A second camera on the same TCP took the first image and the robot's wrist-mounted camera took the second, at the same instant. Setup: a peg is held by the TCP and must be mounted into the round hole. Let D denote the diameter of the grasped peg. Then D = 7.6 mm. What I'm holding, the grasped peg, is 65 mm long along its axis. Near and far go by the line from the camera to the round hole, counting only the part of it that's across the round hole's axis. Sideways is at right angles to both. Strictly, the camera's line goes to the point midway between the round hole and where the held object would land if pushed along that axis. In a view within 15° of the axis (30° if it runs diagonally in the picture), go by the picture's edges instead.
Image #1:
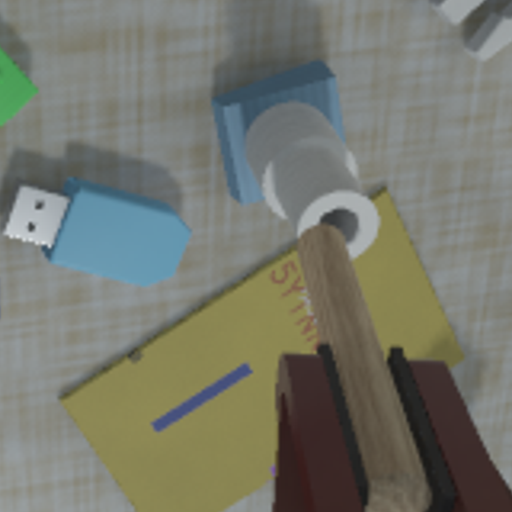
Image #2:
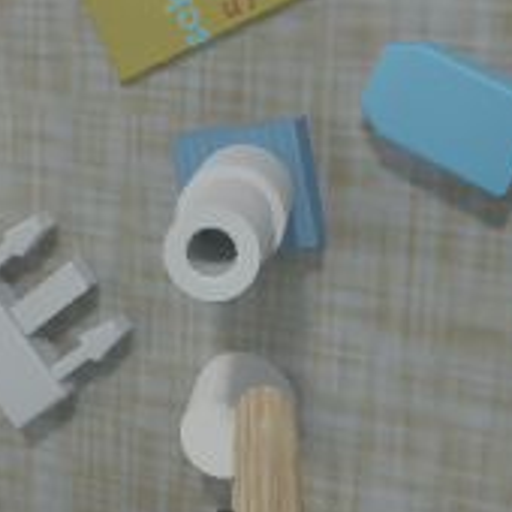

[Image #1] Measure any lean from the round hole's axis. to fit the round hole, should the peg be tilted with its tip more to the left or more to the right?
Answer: left
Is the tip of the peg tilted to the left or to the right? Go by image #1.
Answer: The tip is tilted to the right.
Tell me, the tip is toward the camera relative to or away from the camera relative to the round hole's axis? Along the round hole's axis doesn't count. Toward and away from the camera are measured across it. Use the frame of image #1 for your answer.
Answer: toward
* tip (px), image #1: (320, 245)
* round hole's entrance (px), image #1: (338, 227)
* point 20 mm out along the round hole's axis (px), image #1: (368, 277)
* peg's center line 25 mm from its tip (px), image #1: (343, 322)
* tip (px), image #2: (264, 414)
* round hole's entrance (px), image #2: (211, 253)
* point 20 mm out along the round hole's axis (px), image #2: (190, 293)
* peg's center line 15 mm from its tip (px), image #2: (266, 470)
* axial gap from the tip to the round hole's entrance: 29.8 mm
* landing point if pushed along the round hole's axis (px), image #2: (283, 334)
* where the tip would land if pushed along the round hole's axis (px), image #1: (280, 172)
